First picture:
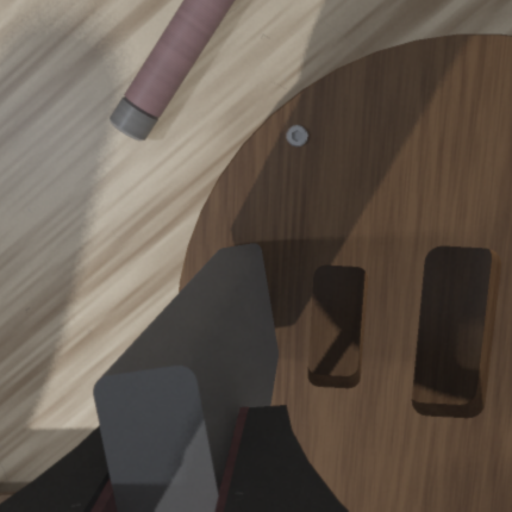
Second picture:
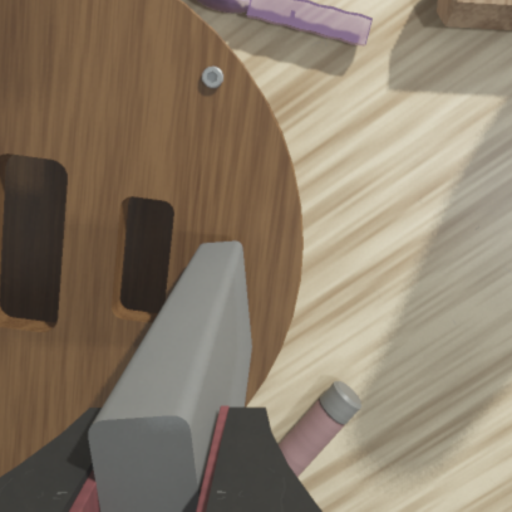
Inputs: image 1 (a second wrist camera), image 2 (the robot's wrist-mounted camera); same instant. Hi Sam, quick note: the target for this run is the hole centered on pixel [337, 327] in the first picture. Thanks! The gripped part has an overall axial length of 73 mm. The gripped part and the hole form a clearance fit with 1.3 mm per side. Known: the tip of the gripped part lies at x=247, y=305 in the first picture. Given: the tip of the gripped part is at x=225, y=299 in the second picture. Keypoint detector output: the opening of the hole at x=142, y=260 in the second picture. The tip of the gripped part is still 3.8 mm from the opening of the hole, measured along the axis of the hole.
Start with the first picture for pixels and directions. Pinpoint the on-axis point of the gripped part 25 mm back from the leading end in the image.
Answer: x=232, y=342

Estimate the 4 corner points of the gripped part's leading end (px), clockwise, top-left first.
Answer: x=214, y=249, x=260, y=242, x=280, y=360, x=235, y=366

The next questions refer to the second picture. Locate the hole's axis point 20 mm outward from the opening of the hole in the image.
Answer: x=117, y=284

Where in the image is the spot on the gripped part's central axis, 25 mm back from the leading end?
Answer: x=212, y=344

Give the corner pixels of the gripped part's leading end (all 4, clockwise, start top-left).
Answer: x=197, y=243, x=242, y=240, x=252, y=353, x=209, y=356

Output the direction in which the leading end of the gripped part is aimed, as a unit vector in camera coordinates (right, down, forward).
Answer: [0.00, -0.20, 0.98]

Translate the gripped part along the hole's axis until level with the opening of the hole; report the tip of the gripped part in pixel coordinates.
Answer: x=227, y=294

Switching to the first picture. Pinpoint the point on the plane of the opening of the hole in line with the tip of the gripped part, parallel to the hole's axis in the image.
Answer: x=249, y=300

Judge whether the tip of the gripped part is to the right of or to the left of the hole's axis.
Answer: Left

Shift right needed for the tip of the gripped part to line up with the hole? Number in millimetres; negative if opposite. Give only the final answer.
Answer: 22.4

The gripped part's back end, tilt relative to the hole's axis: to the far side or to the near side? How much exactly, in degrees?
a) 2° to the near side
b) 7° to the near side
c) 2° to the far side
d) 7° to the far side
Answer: a

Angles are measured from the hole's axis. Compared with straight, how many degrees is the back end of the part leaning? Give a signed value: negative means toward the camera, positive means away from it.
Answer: -2°

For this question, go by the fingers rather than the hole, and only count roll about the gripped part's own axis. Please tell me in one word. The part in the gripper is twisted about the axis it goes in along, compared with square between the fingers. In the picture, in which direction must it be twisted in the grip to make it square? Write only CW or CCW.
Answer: CW

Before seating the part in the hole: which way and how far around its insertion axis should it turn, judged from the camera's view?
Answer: clockwise 12°

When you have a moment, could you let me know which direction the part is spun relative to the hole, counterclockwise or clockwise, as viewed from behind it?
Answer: Counterclockwise

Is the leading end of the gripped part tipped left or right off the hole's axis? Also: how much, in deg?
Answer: 1° right

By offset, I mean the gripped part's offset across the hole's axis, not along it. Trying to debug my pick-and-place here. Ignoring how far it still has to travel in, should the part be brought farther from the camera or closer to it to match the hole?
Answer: Farther
